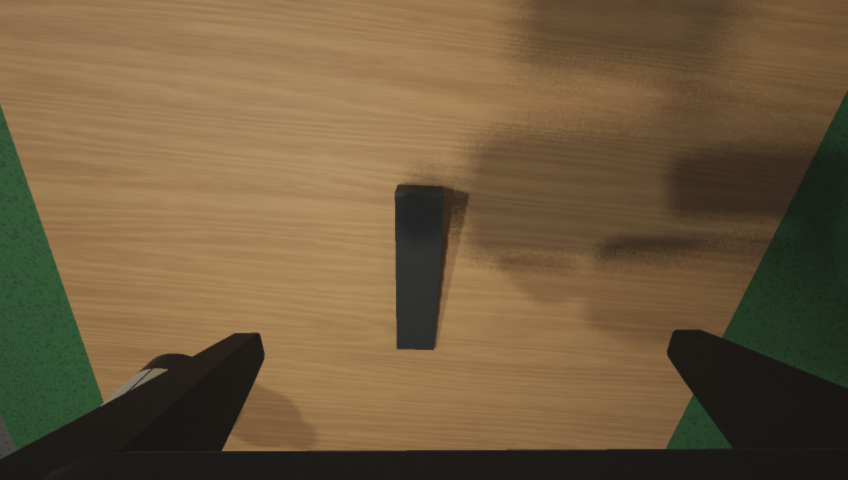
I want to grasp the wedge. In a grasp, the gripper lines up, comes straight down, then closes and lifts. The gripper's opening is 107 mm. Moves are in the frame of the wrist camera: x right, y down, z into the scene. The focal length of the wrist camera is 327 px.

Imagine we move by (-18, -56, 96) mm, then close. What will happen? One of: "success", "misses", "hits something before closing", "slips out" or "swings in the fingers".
success

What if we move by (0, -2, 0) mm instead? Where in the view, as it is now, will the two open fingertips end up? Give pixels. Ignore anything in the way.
(261, 336) and (668, 333)

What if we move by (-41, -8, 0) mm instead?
(106, 315) and (511, 312)

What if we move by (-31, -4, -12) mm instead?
(100, 342) and (574, 339)

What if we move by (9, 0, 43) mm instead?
(339, 309) and (610, 307)
